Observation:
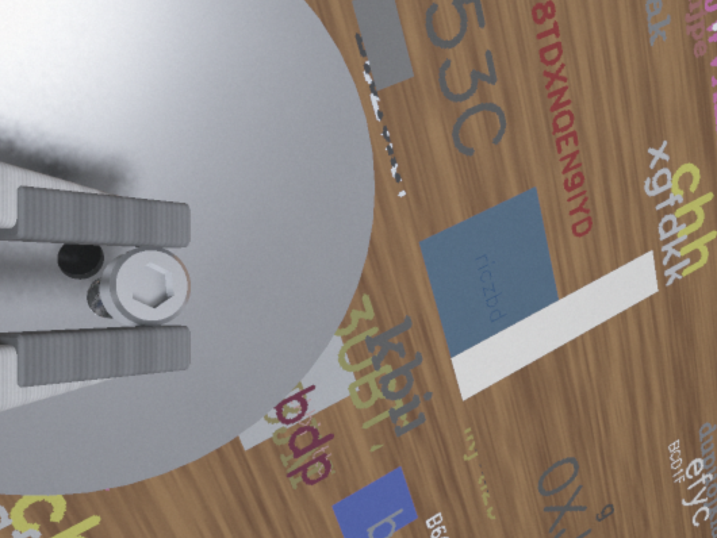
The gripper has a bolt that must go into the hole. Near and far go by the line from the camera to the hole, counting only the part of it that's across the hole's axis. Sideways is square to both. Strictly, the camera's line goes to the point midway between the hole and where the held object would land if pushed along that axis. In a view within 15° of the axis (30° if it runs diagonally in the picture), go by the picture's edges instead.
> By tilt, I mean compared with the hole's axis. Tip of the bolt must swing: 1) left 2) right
2
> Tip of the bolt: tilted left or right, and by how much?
Left by 12°
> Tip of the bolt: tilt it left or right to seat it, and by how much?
Right by 12°
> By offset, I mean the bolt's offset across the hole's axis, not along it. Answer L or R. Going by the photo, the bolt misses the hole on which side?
R
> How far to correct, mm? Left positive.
1 mm
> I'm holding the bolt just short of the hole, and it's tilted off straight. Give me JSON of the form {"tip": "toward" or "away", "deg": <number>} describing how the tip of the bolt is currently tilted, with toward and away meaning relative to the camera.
{"tip": "away", "deg": 18}
